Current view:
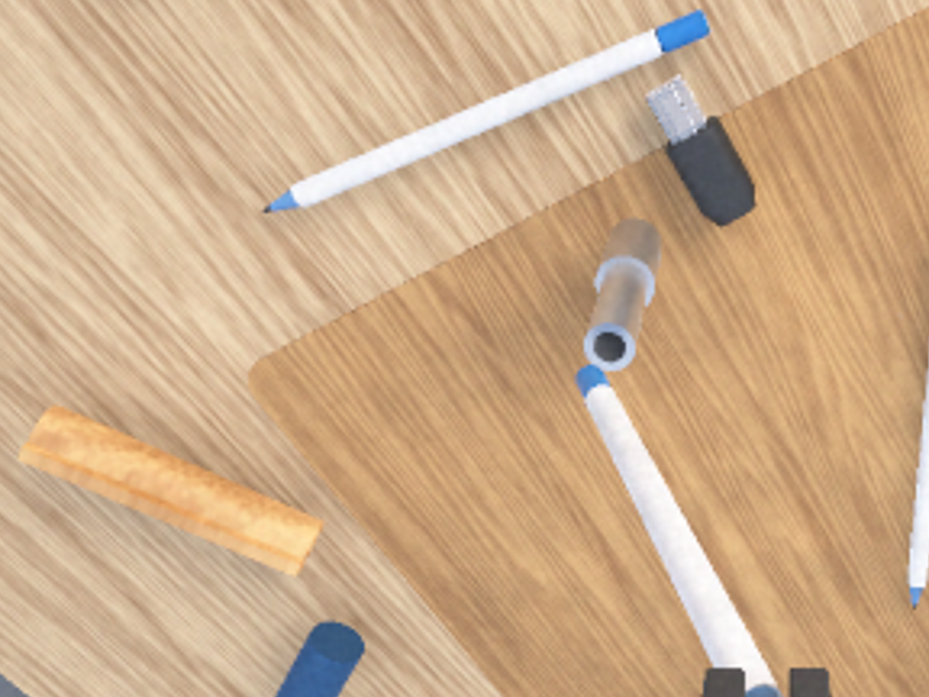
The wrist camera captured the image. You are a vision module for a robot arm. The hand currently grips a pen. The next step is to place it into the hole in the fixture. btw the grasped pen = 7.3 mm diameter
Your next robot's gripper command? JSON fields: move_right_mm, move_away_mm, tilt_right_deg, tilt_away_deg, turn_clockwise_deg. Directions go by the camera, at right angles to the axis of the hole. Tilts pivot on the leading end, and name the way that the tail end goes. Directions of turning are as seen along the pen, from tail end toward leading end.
{"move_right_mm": 2.9, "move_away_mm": -3.7, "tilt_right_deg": -16, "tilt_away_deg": 9, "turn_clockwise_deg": 0}
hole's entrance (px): [609, 347]
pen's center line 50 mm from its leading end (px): [633, 462]
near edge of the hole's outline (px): [613, 332]
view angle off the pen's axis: 23 degrees
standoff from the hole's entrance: 12.2 mm
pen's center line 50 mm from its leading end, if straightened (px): [561, 479]
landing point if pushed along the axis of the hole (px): [595, 357]
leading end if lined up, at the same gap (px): [604, 367]
